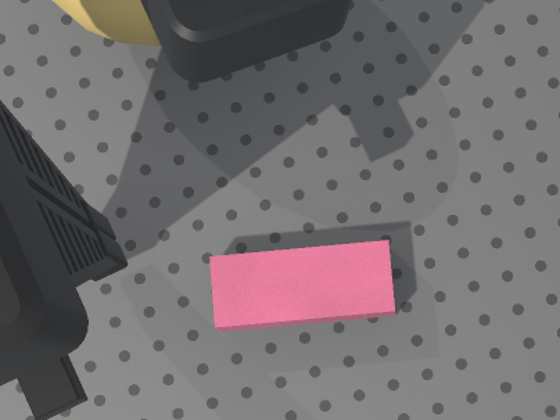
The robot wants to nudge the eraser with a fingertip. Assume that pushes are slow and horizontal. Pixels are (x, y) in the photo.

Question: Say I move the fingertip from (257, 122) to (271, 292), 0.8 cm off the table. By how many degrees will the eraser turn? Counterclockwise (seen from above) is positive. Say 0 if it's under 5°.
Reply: 37
